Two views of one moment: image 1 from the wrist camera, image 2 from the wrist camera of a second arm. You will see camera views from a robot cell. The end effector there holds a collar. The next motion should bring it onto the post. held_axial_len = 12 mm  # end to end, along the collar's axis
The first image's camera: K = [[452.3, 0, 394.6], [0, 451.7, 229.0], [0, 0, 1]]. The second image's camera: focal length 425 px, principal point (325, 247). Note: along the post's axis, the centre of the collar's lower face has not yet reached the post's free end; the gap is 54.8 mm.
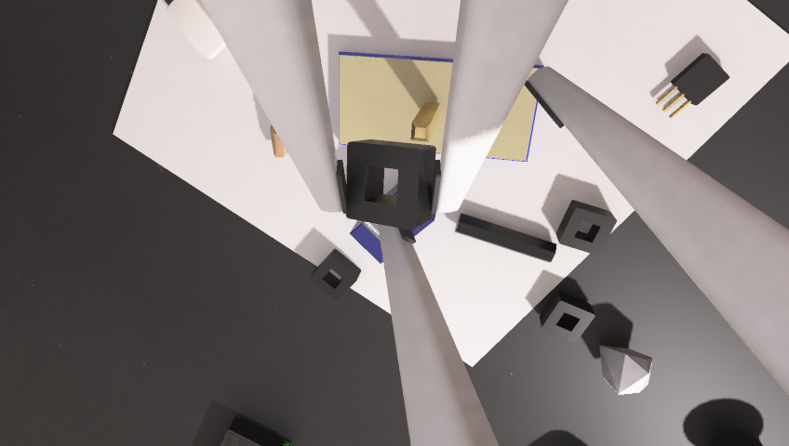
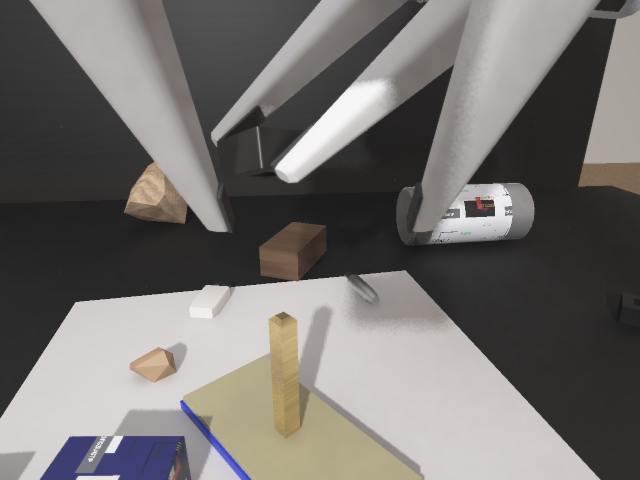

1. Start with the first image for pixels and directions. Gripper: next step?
Tilt the collar's tail end 17 deg to the right and 9 deg toward the bottom of the picture, pivoting on its leading end. Roll it 3 deg clockwise, as seen from its tail end. Shift the collar 2.9 mm toward the top of the picture. Then push it straight on.
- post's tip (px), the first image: (420, 132)
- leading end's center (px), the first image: (399, 179)
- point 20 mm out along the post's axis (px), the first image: (414, 144)
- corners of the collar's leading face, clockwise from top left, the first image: (367, 138), (436, 145), (430, 221), (365, 210)
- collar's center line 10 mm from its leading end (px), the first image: (384, 184)
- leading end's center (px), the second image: (269, 174)
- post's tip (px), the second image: (282, 315)
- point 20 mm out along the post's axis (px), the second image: (280, 268)
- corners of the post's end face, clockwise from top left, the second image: (274, 315), (283, 311), (290, 315), (281, 319)
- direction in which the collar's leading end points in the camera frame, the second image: [0.10, 0.99, 0.07]
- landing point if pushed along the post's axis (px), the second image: (276, 318)
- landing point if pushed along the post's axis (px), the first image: (419, 139)
